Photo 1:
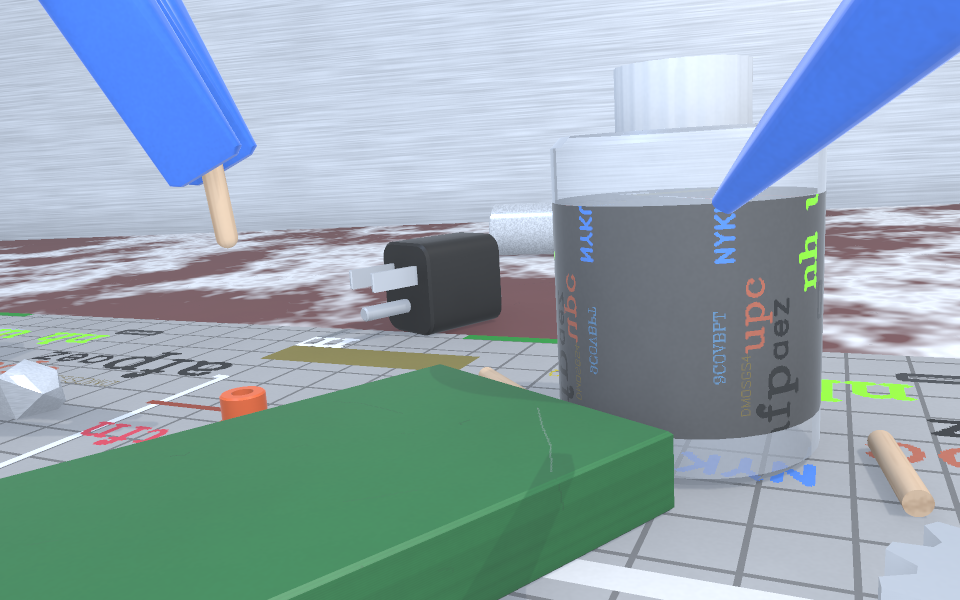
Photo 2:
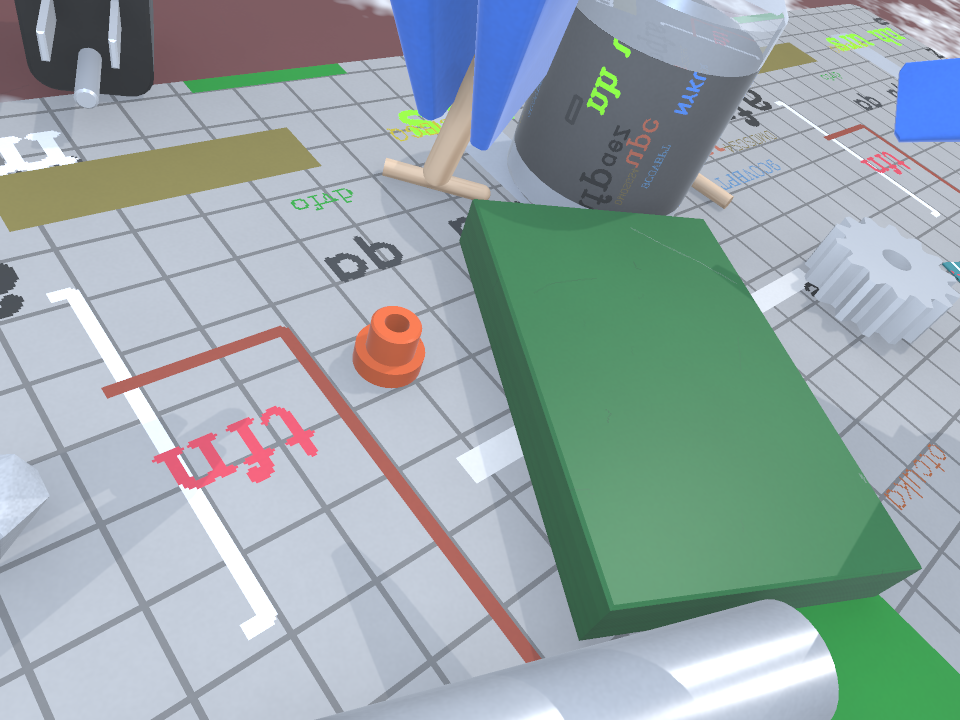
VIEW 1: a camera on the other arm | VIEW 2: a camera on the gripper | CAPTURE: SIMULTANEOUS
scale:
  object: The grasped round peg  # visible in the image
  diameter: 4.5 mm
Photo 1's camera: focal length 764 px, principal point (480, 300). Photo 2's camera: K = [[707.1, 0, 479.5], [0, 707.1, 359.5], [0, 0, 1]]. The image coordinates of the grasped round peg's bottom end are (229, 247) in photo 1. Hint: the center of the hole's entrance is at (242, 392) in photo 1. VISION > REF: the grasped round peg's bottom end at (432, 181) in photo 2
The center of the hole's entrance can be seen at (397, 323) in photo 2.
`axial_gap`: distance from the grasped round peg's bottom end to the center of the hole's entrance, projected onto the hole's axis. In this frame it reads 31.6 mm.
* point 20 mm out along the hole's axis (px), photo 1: (231, 302)
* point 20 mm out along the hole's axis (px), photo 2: (419, 242)
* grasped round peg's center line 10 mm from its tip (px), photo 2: (456, 132)
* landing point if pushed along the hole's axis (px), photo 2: (395, 319)
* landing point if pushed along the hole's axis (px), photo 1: (246, 391)

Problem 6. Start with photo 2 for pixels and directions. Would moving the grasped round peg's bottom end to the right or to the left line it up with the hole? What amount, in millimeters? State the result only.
0 mm

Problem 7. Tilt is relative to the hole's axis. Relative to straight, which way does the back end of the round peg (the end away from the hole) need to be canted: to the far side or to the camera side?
Far side

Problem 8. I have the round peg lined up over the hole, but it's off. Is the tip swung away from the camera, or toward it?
Away from the camera.

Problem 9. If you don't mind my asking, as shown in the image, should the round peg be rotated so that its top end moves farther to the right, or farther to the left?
Its top end should move 8° farther to the left.

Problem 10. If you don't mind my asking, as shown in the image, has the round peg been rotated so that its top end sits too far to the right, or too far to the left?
Its top end sits 8° too far to the right.

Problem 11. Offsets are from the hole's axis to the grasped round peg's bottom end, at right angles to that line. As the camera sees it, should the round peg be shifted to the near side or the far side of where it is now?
the near side

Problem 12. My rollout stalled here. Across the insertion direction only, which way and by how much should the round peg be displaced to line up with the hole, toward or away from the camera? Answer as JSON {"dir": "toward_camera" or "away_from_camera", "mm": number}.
{"dir": "toward_camera", "mm": 1}
